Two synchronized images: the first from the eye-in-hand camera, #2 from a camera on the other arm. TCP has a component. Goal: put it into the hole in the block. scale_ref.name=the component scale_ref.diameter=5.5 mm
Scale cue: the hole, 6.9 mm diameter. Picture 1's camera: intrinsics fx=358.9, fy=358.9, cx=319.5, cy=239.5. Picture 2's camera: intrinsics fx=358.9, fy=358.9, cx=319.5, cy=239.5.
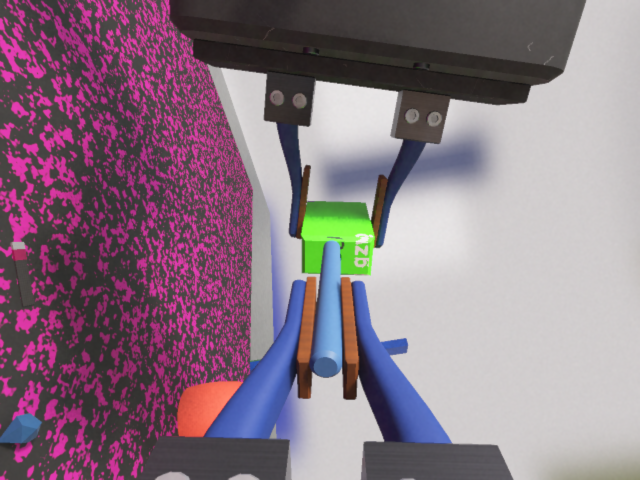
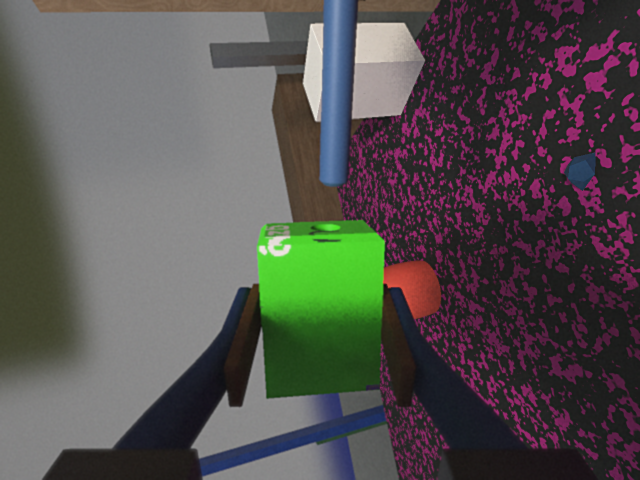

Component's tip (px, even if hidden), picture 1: (331,247)
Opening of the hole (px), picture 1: (332,257)
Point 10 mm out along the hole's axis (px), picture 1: (332,271)
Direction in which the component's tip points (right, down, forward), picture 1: [0.05, -0.30, 0.95]
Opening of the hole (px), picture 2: (325,227)
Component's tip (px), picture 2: (333,184)
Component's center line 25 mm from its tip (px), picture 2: (339,36)
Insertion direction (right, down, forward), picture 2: [0.01, 0.97, 0.26]
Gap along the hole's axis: 10.9 mm
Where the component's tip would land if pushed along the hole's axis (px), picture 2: (334,238)
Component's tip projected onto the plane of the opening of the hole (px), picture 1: (331,233)

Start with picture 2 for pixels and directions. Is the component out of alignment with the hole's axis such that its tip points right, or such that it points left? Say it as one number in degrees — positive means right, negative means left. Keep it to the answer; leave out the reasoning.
-2

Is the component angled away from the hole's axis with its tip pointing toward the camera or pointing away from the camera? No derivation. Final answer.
Away

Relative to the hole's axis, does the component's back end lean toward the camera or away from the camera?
Toward

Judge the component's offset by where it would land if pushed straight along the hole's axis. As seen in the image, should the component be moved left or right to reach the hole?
Left

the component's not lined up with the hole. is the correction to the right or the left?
to the left

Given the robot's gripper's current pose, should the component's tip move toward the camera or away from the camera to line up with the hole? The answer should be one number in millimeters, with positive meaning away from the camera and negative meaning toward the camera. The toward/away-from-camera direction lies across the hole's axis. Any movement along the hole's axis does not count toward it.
9.6

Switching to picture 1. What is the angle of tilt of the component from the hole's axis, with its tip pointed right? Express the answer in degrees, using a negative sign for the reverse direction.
1

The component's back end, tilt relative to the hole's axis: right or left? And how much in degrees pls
Left, 1°
